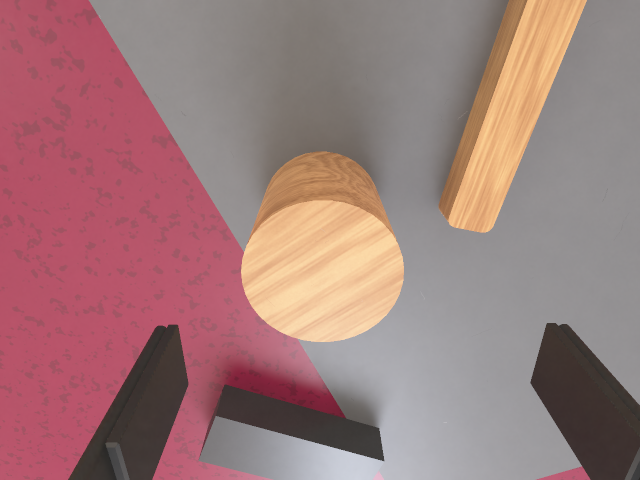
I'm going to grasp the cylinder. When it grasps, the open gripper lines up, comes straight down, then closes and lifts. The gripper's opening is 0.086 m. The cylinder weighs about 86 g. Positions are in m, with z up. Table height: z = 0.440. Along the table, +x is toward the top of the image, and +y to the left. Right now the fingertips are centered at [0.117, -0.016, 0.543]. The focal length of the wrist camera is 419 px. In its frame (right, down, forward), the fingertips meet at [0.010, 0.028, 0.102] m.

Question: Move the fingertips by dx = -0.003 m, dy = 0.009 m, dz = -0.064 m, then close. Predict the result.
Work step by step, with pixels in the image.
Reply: Open fingertips: [210, 248] and [433, 247]
Their height above the table: 0.039 m
Way in: clear.
The fingers overlap it by 0.025 m from their tips.
Width at the pads: 0.053 m
Once gripped, the pads press on it head-on.
Weight: about 86 g
Center of mass: [321, 236], 0.001 m horizontally from the middle of where it's gripped
The pads can hold that.
Answer: It's held firmly, and lifts cleanly.

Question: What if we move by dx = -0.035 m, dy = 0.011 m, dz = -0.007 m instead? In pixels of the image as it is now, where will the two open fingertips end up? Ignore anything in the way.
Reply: [170, 431] and [462, 430]
